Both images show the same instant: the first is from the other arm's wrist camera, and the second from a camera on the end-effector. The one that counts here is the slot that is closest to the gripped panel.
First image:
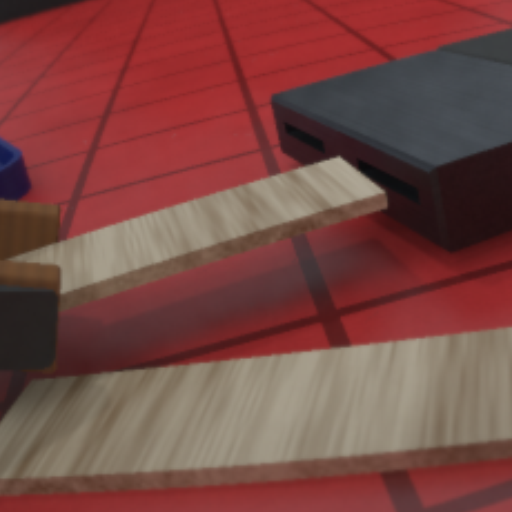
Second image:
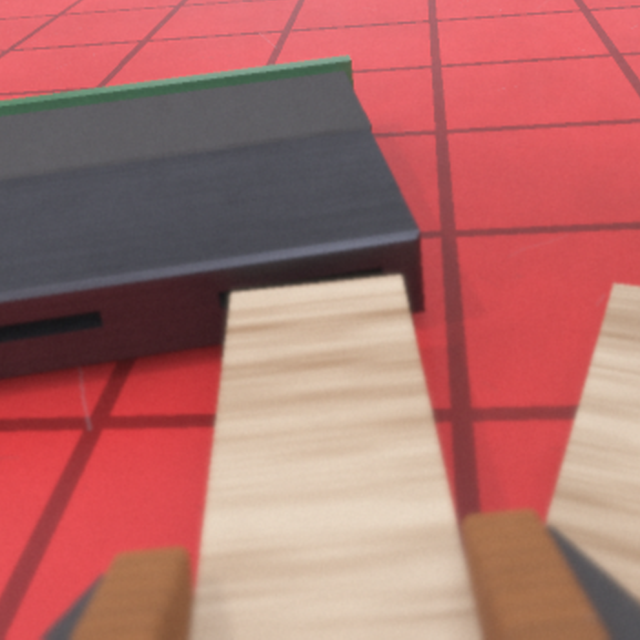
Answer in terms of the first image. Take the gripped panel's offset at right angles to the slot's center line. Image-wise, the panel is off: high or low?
High
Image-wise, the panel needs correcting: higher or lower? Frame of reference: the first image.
Lower
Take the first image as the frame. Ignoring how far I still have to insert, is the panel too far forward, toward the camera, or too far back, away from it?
It's too far forward.
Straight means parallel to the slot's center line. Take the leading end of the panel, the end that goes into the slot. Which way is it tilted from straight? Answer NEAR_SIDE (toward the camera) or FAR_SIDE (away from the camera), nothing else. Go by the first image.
NEAR_SIDE
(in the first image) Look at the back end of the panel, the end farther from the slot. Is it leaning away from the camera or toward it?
Away
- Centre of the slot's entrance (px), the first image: (386, 179)
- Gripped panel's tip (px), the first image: (362, 180)
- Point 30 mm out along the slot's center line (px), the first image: (229, 233)
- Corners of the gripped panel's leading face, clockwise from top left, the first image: (340, 156), (386, 191), (389, 207), (343, 170)
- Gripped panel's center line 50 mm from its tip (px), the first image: (85, 266)
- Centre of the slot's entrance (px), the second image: (301, 287)
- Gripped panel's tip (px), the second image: (317, 291)
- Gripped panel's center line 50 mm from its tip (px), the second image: (330, 555)
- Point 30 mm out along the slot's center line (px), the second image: (326, 409)
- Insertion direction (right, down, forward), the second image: [-0.14, -0.37, 0.92]
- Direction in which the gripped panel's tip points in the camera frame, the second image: [-0.05, -0.38, 0.92]
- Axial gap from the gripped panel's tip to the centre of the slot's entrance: 5 mm
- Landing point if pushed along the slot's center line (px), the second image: (313, 274)
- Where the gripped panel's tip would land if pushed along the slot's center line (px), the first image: (389, 171)
